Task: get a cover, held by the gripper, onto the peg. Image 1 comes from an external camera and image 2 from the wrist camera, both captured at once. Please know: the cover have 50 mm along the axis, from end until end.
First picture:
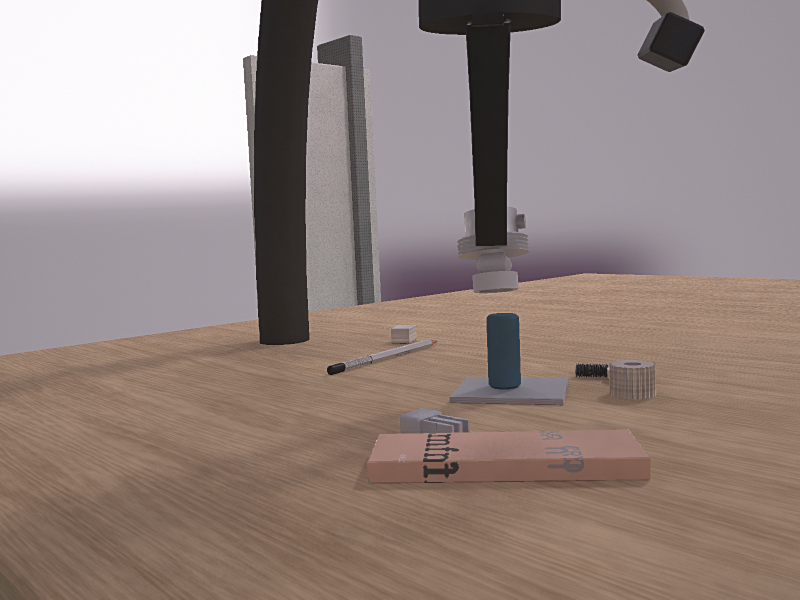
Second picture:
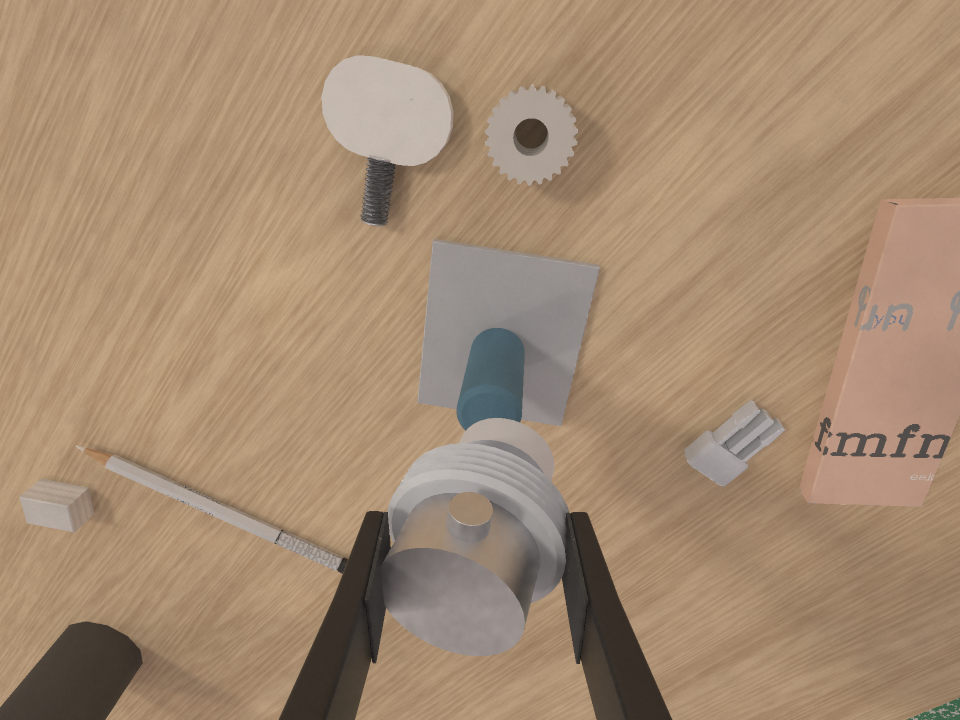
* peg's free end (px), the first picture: [502, 314]
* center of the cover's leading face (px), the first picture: [496, 290]
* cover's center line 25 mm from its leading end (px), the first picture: [493, 251]
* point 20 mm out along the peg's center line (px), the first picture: [501, 283]
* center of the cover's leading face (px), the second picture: [506, 458]
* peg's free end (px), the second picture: [488, 416]
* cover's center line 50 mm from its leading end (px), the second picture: [449, 603]
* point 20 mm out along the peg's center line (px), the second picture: [483, 455]
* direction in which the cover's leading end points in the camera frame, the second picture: [0.28, -0.48, 0.83]
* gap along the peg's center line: 16.1 mm
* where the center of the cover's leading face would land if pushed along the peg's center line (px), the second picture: [508, 426]
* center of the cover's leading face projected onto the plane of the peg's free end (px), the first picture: [496, 316]
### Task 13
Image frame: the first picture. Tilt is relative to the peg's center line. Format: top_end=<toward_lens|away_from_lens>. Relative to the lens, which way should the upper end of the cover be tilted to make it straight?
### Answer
top_end=toward_lens
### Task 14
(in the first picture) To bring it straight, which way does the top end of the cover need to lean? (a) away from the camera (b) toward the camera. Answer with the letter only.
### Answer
b
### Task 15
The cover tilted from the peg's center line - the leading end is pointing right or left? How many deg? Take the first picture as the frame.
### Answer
right, 2°
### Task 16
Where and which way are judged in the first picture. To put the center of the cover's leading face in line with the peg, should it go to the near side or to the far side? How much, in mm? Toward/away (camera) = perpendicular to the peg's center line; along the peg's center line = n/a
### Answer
far side, 6.3 mm
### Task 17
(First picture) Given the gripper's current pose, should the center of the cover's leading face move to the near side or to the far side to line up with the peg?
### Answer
far side
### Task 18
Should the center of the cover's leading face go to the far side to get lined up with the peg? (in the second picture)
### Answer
no
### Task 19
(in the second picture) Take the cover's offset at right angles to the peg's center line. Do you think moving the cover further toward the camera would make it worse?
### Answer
No
